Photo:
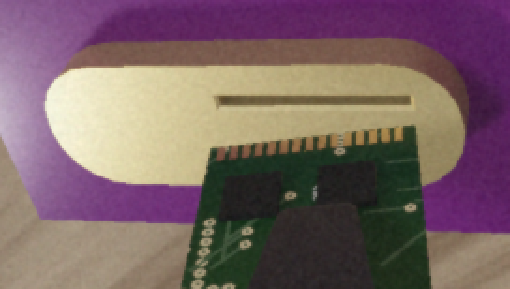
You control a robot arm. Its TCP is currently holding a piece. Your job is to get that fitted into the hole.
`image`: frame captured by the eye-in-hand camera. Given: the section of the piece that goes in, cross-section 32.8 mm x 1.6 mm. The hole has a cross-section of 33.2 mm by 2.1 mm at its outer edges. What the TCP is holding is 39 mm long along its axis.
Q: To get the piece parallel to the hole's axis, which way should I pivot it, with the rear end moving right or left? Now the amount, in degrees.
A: 8 degrees left

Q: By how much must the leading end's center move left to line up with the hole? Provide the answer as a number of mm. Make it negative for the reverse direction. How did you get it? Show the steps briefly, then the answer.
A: Leading end at [313, 139], hole at [312, 102]
Gap along the axis ≈ 9.8 mm
Pushed straight in, it lands at [325, 102]
Its miss has a component of 12.8 px right
Scale that way ≈ 6.01 px/mm
Offset = 12.8 / 6.01 = 2.1 mm
So: +2.1

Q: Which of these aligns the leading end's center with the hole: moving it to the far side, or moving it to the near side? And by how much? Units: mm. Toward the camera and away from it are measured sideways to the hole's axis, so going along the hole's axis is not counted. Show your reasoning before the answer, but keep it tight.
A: Leading end at [313, 139], hole at [312, 102]
Gap along the axis ≈ 9.8 mm
Pushed straight in, it lands at [325, 102]
Its miss has a component of 4.9 px to the near side
Scale that way ≈ 4.64 px/mm
Offset = 4.9 / 4.64 = 1.1 mm
So: 1.1 mm to the far side

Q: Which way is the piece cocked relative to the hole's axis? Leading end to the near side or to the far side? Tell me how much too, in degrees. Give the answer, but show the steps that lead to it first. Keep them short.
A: If it were straight, the piece would be seen about 42° from end-on
It's seen about 34° from end-on
Its rear end leans 42 - 34 = 8° to the near side, so its leading end points to the far side
So: 8 degrees to the far side

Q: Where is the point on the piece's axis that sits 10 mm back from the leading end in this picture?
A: [310, 176]

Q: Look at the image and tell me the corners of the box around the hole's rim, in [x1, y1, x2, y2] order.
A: [217, 97, 411, 107]

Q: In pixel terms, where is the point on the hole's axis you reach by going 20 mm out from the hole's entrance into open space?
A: [283, 182]

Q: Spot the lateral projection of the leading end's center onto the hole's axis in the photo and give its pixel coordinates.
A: [298, 140]
